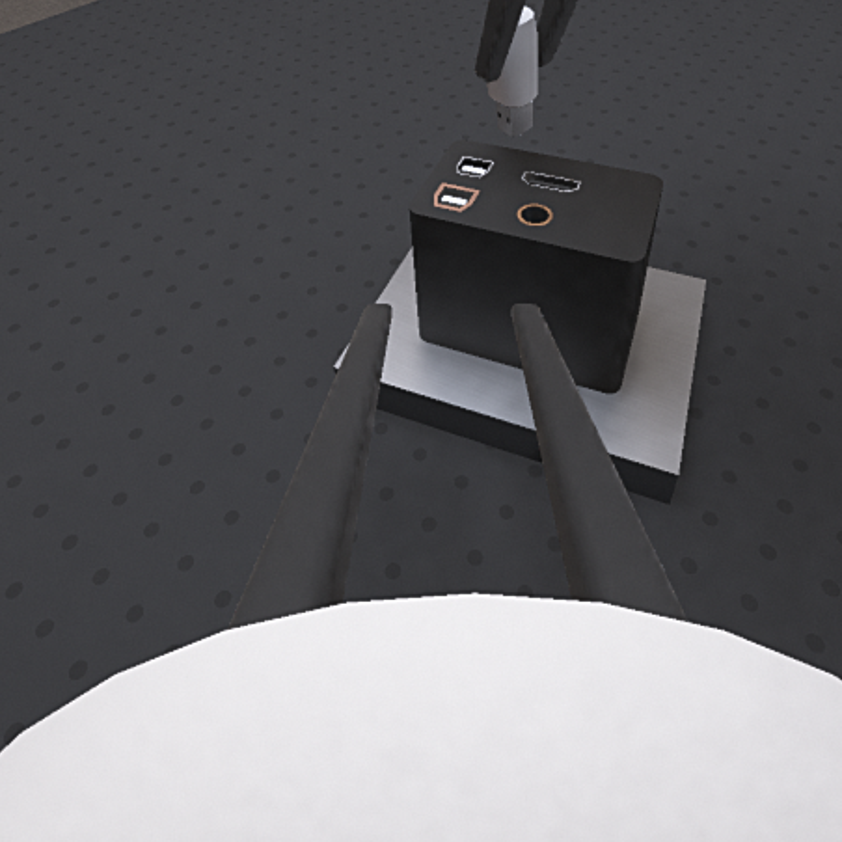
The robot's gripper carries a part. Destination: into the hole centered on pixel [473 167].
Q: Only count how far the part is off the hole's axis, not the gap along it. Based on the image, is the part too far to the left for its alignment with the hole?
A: No

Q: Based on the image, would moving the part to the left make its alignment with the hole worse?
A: No

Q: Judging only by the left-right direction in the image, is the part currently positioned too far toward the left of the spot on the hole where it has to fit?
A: No

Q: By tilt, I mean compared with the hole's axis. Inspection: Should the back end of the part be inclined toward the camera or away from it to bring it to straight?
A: The back end should be inclined 8° away from the camera.

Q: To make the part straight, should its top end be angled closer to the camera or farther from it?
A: It should be angled farther from the camera.

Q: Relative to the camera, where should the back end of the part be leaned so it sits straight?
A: Away from the camera

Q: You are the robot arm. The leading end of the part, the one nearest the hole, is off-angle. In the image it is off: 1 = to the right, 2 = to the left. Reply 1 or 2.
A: 1

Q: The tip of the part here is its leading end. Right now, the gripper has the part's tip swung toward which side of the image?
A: Right

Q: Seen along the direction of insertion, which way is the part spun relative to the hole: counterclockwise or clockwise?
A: It's spun clockwise.

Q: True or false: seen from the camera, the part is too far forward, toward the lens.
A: False
